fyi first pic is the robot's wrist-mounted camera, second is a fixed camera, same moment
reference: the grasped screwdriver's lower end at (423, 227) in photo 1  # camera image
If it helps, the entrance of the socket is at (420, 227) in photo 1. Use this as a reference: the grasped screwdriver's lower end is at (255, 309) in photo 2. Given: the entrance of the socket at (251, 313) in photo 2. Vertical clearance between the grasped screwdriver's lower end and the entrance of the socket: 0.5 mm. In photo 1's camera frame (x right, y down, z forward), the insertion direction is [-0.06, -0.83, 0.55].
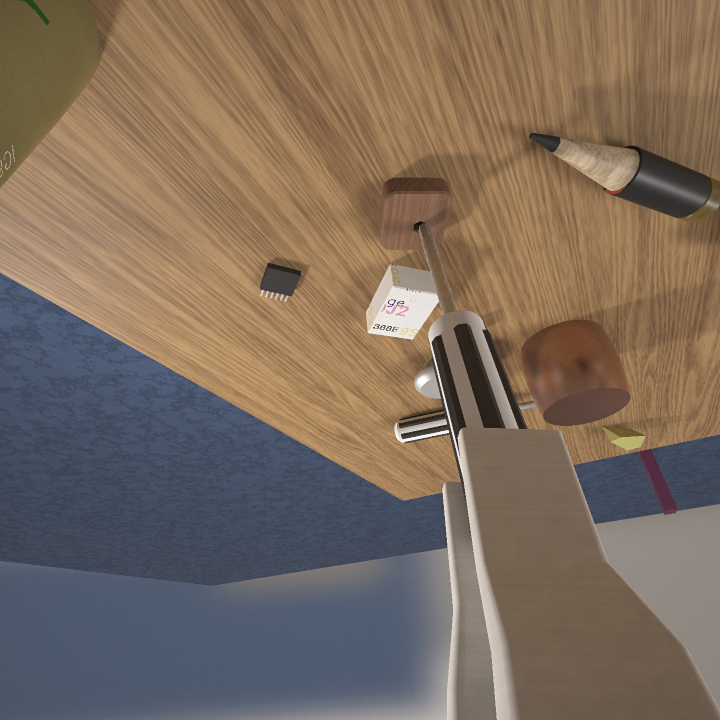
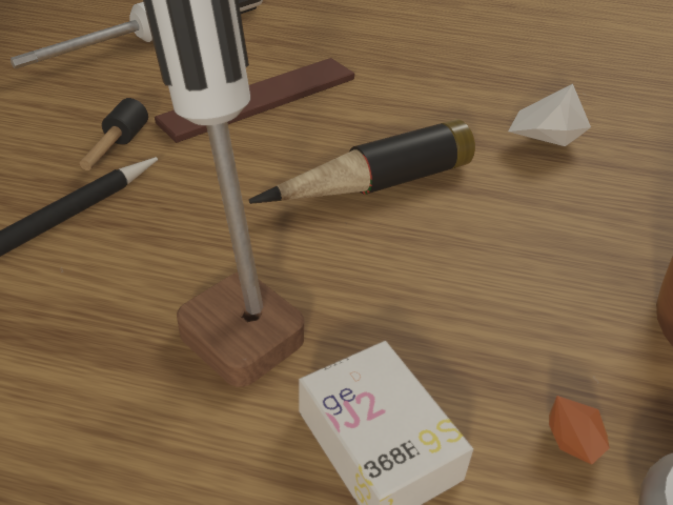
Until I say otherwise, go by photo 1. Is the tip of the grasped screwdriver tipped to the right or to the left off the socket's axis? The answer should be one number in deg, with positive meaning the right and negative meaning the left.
-3
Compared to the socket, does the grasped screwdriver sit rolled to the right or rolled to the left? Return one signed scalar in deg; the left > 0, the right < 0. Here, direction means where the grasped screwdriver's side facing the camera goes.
2
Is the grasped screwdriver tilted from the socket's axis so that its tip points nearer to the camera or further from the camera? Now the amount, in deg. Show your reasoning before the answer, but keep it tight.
Tip at (423, 227)
50 mm back along its center line: (447, 304)
If it were straight, that would be at (443, 320)
The difference has a component of 14.0 px nearer to the camera
At about 1.75 px/mm, that's 14.0 / 1.75 = 8.0 mm
Its back end leans asin(8.0 / 50) = 9° that way, so its tip points further from the camera
Answer: Further, 9°
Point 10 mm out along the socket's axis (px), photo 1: (423, 243)
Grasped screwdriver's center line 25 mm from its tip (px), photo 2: (240, 238)
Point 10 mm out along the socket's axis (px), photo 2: (249, 289)
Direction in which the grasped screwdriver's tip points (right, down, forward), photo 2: [0.09, 0.81, 0.58]
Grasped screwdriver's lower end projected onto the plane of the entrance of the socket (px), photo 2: (255, 311)
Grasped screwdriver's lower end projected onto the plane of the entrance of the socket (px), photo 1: (423, 226)
